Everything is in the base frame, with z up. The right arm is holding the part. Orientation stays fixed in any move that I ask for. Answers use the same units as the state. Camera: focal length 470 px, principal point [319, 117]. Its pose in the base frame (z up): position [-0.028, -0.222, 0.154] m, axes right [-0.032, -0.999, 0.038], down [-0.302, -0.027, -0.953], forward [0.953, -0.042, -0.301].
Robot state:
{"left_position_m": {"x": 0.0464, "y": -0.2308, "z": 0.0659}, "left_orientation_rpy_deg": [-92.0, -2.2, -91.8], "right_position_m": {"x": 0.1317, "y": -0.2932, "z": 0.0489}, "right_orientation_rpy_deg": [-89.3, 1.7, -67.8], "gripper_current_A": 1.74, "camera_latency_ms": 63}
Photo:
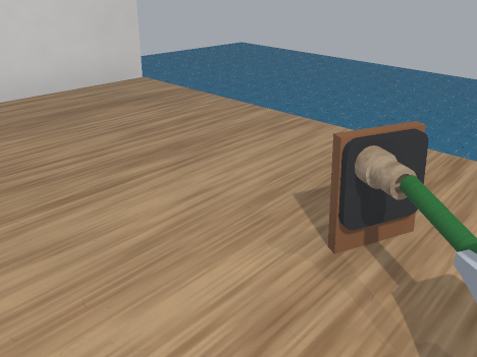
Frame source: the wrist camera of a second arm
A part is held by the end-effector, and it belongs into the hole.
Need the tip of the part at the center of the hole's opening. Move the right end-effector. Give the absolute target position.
{"x": 0.1329, "y": -0.2912, "z": 0.0478}
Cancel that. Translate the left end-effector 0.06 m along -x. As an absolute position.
{"x": -0.0136, "y": -0.2308, "z": 0.0659}
